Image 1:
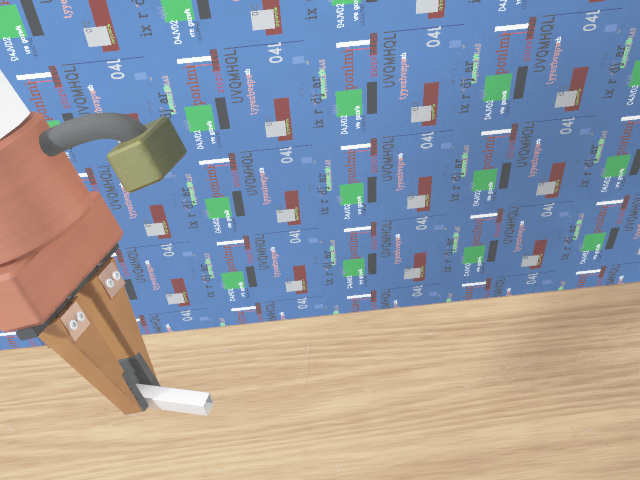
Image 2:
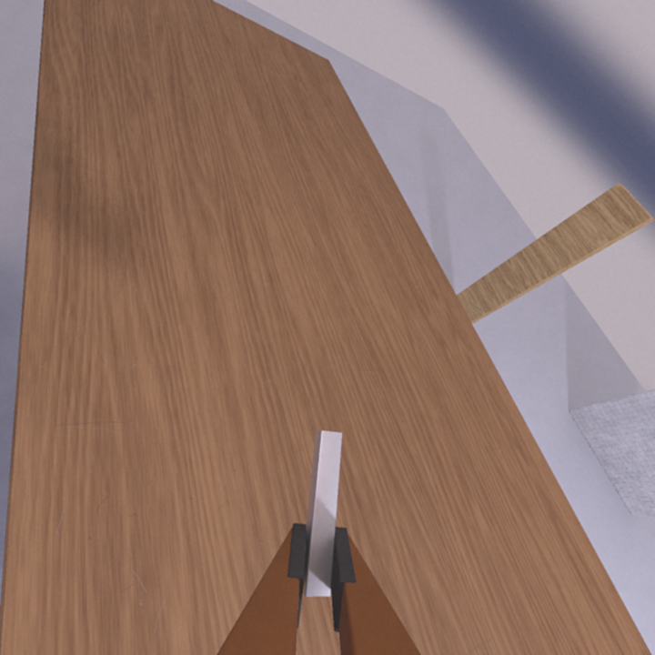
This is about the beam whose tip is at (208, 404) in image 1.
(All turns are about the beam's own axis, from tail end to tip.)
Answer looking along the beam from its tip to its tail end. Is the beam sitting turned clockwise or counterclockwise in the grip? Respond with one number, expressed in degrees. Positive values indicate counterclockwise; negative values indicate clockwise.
12
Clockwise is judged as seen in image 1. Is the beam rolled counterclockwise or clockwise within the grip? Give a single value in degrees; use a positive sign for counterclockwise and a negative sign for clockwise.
12
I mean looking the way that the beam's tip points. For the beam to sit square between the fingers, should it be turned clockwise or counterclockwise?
counterclockwise
